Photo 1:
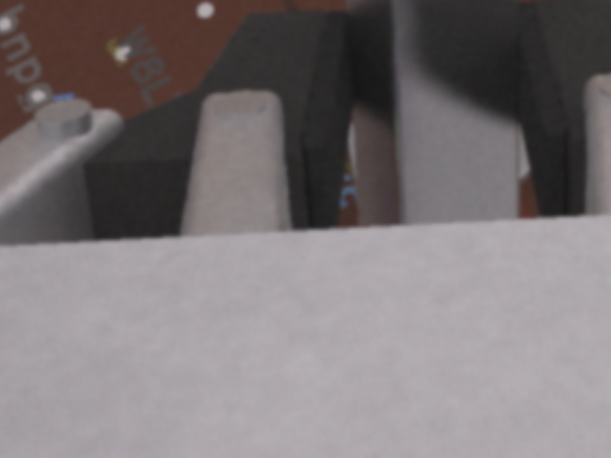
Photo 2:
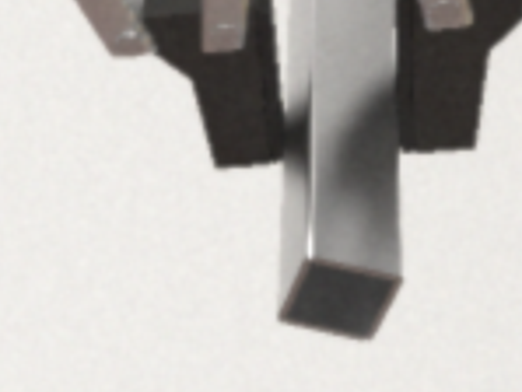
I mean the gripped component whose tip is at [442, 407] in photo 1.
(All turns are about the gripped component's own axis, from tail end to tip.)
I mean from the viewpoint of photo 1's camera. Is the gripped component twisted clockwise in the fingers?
no
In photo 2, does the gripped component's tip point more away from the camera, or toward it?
toward
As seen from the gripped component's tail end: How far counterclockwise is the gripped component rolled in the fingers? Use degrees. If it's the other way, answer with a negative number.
21
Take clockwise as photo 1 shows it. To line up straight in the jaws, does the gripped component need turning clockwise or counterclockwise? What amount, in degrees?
21° clockwise
